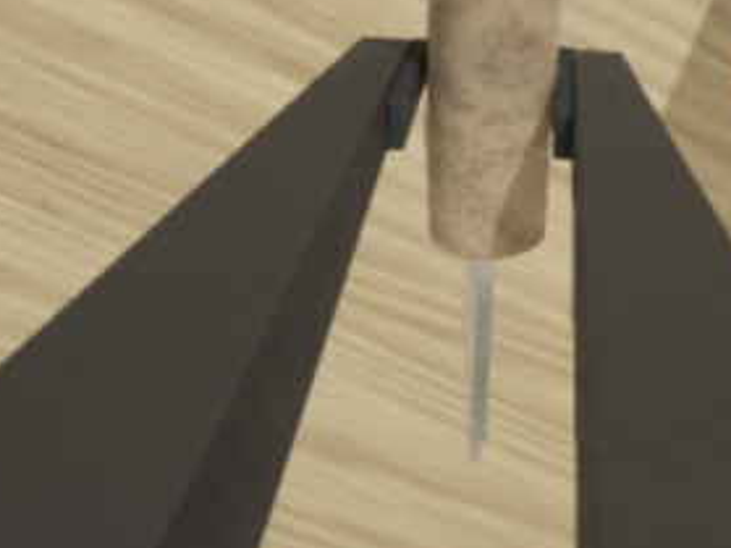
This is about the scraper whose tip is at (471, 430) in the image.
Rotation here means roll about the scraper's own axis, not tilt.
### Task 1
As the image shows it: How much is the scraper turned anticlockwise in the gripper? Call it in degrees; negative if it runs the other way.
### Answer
6.8
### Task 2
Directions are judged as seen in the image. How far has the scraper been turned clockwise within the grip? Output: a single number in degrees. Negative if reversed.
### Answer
-6.8
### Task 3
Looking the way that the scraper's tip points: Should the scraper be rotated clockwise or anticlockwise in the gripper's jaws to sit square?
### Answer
Clockwise
